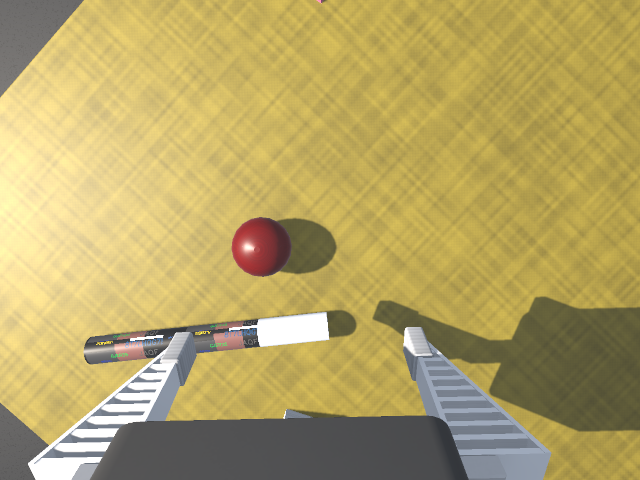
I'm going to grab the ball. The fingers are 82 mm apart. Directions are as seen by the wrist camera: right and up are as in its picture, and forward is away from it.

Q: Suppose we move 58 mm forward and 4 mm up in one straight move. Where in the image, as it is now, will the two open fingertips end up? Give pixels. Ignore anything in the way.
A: (230, 308) and (380, 304)

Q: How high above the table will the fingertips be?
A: 23 mm

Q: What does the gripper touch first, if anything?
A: Nothing

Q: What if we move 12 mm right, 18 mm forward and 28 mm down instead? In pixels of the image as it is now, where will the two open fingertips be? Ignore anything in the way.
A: (234, 397) and (421, 393)

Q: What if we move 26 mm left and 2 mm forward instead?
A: (131, 342) and (337, 338)

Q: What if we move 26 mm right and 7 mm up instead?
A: (260, 327) and (469, 322)

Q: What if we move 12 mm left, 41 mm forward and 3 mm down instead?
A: (197, 328) and (361, 324)

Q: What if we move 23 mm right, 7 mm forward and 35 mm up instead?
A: (257, 253) and (456, 249)

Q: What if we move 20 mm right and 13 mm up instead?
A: (244, 309) and (453, 305)

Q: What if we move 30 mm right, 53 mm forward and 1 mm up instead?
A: (283, 315) and (437, 312)
